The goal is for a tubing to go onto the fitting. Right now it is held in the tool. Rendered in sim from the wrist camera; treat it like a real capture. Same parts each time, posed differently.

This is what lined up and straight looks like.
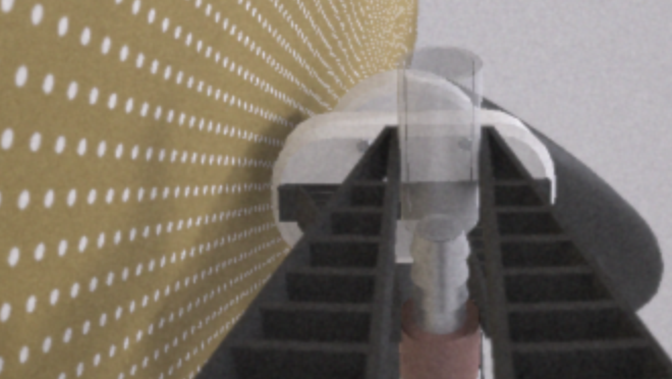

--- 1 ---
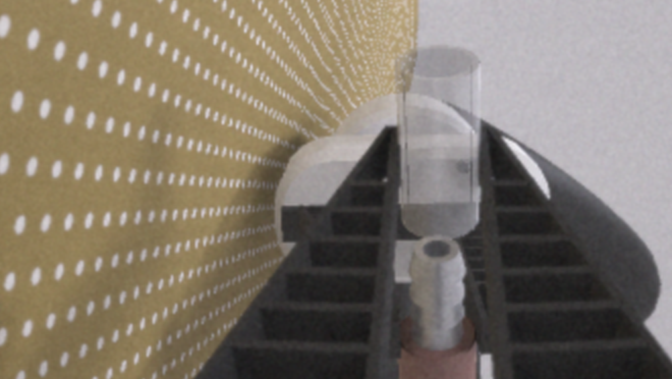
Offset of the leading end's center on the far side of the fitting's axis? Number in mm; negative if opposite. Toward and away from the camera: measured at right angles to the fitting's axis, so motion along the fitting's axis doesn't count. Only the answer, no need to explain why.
-4.2

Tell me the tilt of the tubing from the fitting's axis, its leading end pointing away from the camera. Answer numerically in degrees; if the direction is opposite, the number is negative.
+0.6
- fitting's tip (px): (436, 249)

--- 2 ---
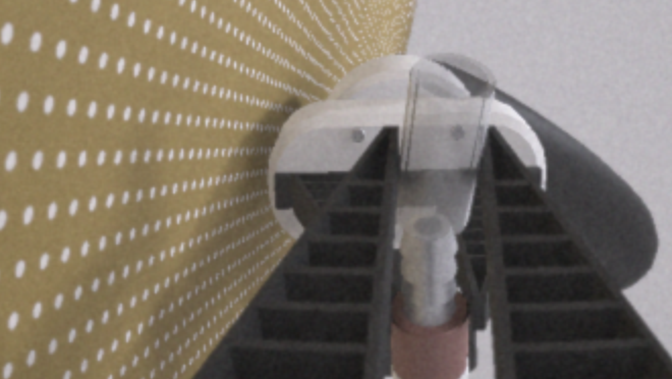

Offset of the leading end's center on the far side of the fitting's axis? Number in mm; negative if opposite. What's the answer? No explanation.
-2.2

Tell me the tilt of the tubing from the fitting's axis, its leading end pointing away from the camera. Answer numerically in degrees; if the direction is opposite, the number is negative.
+7.3
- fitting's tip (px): (428, 225)

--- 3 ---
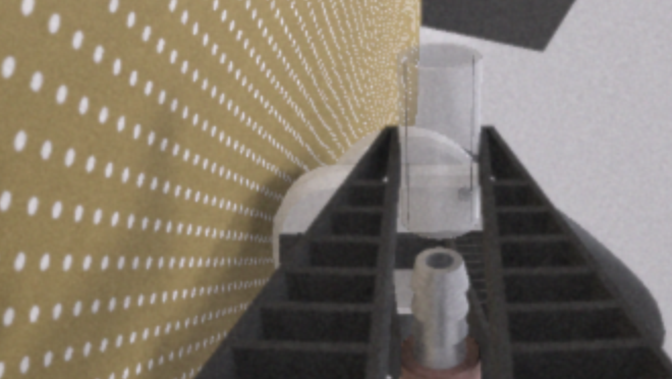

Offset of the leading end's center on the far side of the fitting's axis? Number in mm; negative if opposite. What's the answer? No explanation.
0.0

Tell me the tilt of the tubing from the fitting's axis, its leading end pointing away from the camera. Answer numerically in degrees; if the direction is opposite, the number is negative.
0.0
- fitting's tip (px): (439, 260)

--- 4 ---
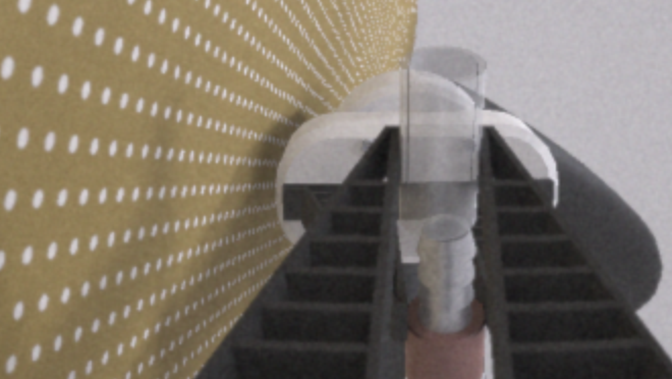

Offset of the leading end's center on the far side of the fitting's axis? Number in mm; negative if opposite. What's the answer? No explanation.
-1.2

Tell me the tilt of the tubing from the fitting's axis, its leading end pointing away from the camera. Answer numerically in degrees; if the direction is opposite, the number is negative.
+0.1
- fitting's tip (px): (446, 227)

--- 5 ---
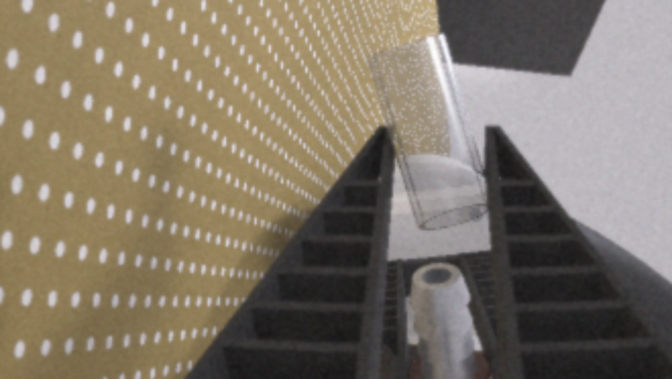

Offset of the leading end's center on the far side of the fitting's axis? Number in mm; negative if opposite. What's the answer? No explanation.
-0.5

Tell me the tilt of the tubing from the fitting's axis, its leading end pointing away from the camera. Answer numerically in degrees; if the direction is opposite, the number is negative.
-16.3
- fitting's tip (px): (436, 275)

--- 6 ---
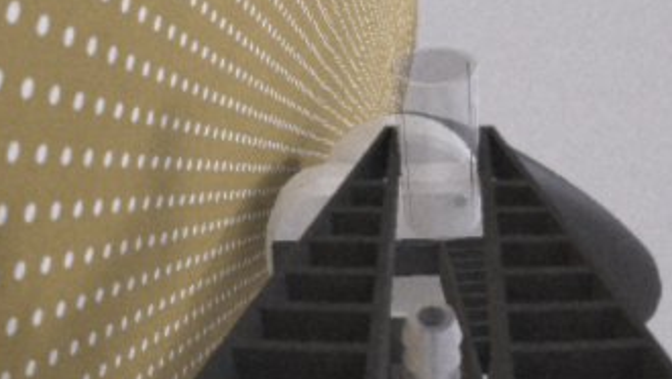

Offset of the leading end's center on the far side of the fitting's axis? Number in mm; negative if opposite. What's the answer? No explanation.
+12.3

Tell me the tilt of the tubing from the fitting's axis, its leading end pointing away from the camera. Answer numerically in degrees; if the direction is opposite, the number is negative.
+2.0
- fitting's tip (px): (431, 316)
